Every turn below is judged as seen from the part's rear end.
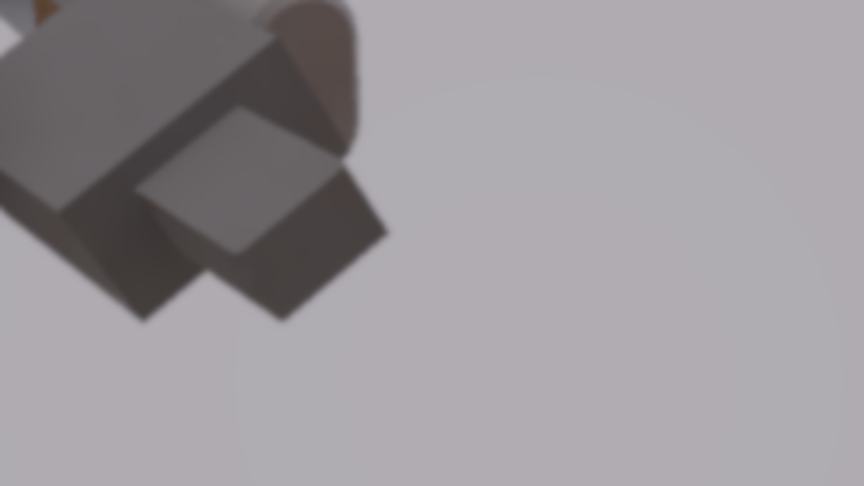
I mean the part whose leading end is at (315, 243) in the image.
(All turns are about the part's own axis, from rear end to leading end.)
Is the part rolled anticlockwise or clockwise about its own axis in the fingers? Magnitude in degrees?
Clockwise, 27°

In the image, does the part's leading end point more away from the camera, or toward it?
Toward

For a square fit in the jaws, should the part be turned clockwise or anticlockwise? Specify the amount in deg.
Anticlockwise, 27°
